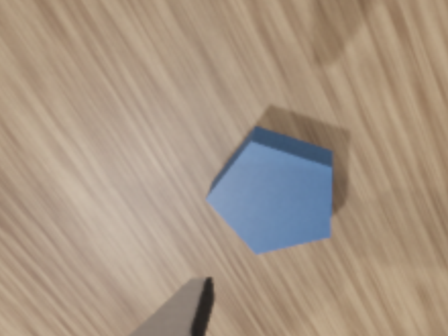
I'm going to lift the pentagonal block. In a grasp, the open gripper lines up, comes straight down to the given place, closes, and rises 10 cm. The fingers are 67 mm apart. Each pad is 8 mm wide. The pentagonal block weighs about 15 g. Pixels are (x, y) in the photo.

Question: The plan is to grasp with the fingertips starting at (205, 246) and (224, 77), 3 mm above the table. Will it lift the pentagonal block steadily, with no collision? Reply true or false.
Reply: false
